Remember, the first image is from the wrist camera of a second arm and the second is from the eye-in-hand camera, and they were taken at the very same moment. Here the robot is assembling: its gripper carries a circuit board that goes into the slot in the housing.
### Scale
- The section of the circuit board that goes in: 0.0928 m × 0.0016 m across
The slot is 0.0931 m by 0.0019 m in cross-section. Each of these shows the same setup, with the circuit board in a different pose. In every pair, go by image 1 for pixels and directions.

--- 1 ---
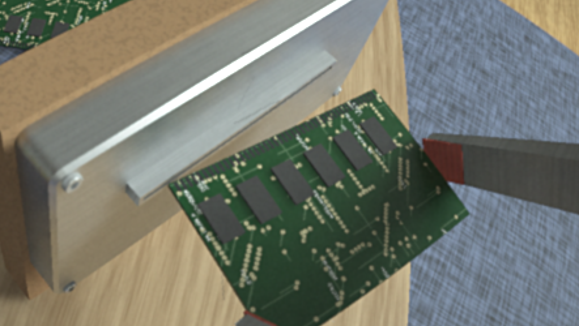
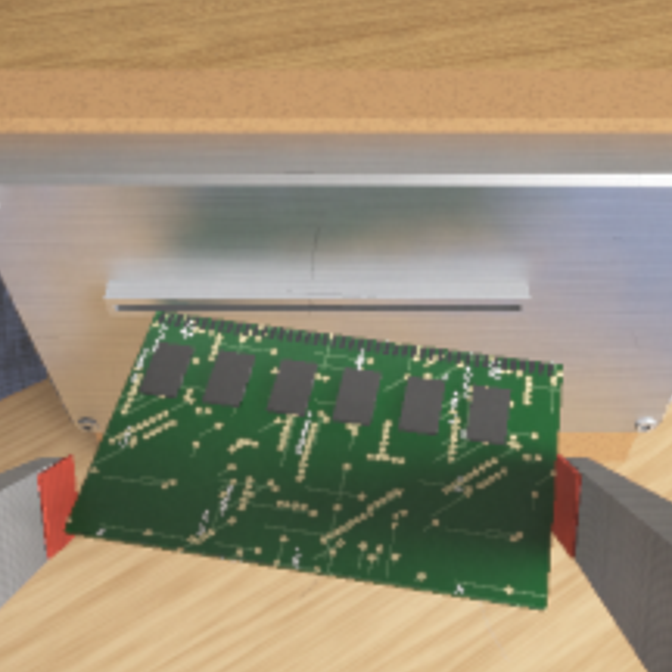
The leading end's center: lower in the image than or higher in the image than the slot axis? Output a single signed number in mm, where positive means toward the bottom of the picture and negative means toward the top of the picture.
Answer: -6
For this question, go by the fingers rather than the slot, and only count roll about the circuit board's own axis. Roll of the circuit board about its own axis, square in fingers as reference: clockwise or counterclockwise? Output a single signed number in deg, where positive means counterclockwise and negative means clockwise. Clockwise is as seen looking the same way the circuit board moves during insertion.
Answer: 0.2
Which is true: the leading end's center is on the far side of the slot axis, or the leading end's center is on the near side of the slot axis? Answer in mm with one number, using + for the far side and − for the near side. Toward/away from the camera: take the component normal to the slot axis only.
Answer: 7
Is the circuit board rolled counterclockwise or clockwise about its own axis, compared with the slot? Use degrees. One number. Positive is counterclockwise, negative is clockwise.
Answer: 0.0
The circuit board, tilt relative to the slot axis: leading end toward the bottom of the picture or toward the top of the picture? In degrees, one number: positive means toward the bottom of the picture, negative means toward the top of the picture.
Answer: -9.1
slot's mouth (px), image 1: [251, 124]
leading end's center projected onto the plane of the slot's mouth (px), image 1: [267, 114]

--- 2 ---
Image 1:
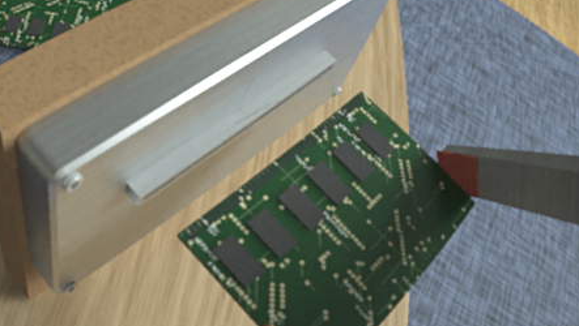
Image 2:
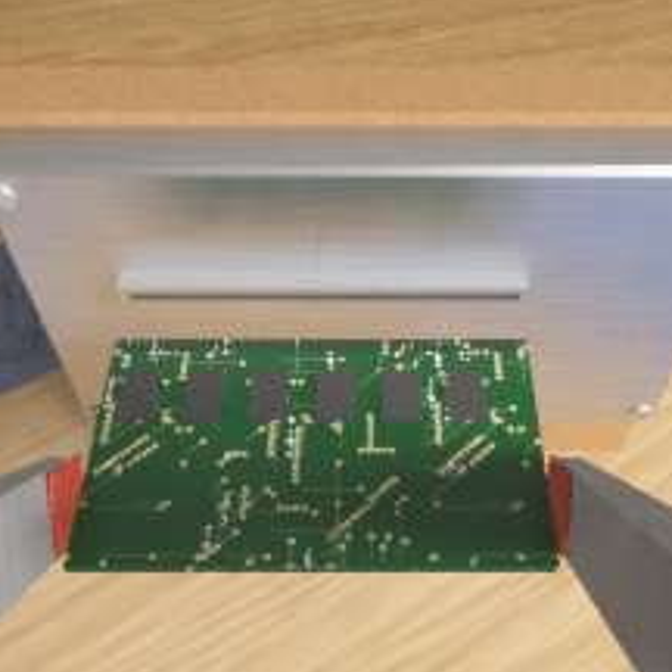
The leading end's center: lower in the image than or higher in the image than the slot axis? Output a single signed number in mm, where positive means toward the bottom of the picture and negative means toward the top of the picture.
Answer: 0
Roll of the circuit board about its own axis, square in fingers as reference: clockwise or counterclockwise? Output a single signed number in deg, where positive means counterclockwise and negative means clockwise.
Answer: 0.0
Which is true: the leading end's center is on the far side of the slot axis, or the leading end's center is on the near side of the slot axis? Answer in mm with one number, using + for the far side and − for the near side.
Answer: 0
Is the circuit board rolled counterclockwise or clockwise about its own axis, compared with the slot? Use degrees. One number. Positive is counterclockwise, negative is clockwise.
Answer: 0.0
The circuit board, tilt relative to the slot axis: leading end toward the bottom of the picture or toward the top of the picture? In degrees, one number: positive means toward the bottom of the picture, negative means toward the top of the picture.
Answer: 0.0
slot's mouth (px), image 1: [251, 124]
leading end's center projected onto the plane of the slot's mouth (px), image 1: [251, 124]

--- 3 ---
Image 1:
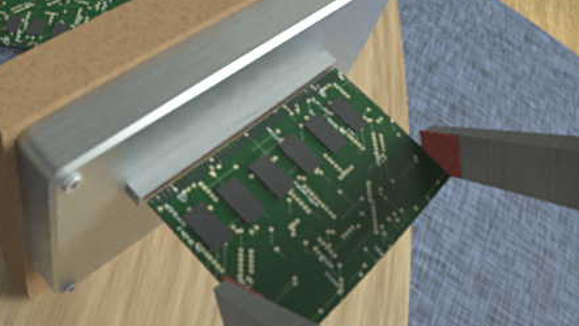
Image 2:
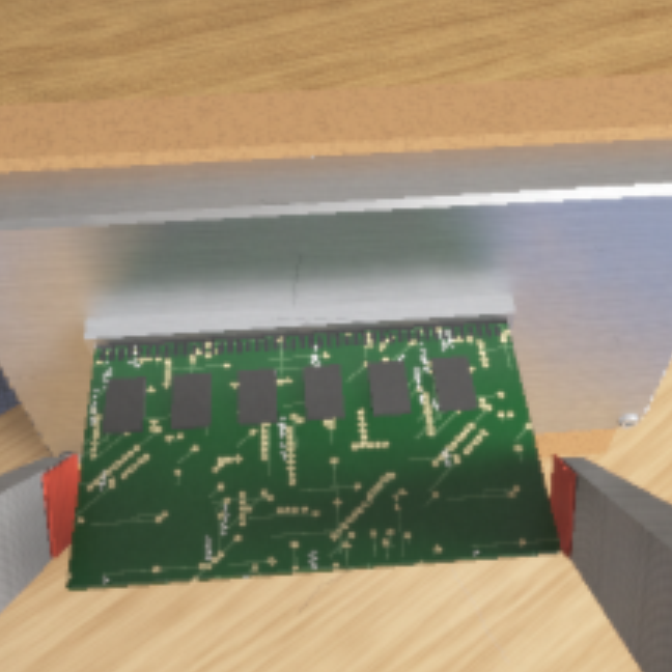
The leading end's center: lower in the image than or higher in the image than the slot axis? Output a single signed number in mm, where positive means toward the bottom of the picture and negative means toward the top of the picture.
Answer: 0
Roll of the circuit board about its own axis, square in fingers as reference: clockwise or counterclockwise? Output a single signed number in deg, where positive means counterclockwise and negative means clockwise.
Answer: -0.1
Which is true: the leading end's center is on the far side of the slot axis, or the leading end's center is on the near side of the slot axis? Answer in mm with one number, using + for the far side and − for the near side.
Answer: 0
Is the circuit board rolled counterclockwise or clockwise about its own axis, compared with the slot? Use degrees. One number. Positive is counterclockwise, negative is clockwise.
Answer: 0.0
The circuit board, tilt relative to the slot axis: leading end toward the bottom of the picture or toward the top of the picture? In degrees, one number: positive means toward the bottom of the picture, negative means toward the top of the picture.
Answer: 0.1
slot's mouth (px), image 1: [251, 124]
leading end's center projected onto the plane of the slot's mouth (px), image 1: [252, 123]
